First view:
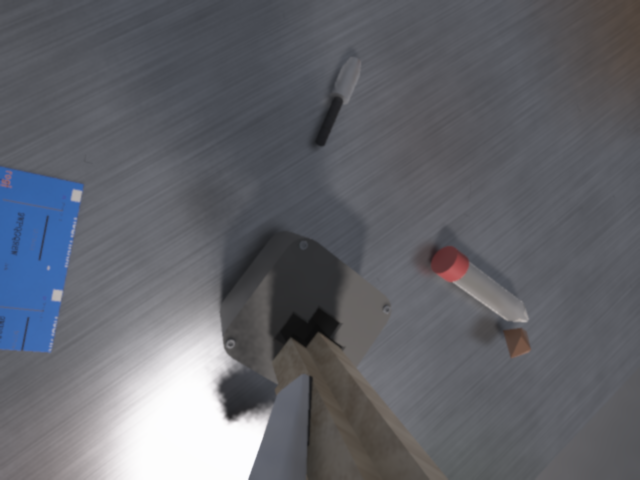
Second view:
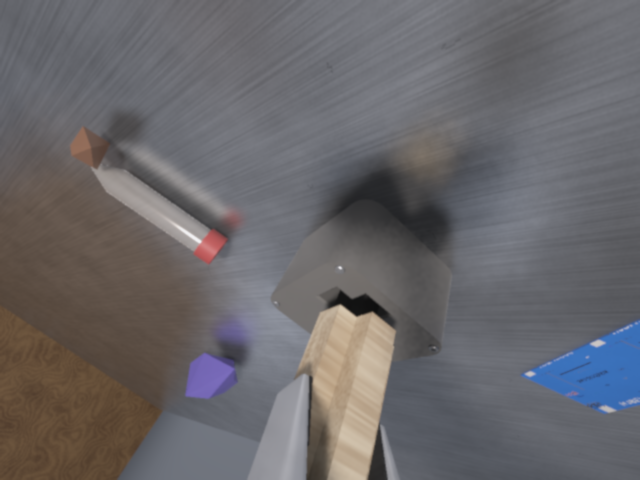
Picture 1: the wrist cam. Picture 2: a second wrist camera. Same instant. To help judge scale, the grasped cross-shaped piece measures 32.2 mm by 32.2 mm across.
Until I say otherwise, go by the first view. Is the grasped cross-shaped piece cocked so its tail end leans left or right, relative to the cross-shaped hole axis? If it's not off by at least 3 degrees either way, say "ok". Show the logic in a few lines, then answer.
Tip at (307,368)
50 mm back along its center line: (346,442)
If it were straight, that would be at (352,441)
The difference has a component of 6.1 px left
At about 2.96 px/mm, that's 6.1 / 2.96 = 2.1 mm
Its tail end leans asin(2.1 / 50) = 2° that way, so its tip points right
=> ok

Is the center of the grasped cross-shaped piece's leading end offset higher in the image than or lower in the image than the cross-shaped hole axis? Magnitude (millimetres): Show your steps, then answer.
Tip at (307,368), cross-shaped hole at (310,343)
Gap along the axis ≈ 10.7 mm
Pushed straight in, it lands at (301,357)
Its miss has a component of 12.8 px down in the image
Scale that way ≈ 1.93 px/mm
Offset = 12.8 / 1.93 = 6.6 mm
=> Lower, 6.6 mm

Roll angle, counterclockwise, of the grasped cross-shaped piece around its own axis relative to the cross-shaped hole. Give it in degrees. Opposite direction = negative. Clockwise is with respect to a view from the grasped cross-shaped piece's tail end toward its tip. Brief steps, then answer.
Across its tip, its midline runs from (286,396) to (329,339)
Matched to the cross-shaped hole, that would run from (286,397) to (328,339)
So it's rolled about 2° clockwise
=> -2

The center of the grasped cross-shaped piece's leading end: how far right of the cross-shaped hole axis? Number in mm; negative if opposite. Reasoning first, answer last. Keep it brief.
Tip at (307,368), cross-shaped hole at (310,343)
Gap along the axis ≈ 10.7 mm
Pushed straight in, it lands at (301,357)
Its miss has a component of 9.1 px left
Scale that way ≈ 1.95 px/mm
Offset = 9.1 / 1.95 = 4.7 mm
=> -4.7
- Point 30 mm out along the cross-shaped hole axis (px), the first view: (332,373)
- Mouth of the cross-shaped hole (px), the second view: (353,313)
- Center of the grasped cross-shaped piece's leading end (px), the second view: (357,329)
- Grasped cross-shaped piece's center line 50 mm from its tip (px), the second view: (318,459)
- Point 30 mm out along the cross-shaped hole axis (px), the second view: (331,373)
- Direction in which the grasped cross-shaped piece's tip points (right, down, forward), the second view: [0.33, -0.69, 0.65]
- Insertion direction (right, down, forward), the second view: [0.37, -0.67, 0.64]
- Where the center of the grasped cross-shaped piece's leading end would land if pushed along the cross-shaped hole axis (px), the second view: (364,309)

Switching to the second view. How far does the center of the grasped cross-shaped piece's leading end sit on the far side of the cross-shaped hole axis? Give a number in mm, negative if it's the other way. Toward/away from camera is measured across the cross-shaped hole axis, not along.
-7.1

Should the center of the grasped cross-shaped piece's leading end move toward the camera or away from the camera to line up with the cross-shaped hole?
Away
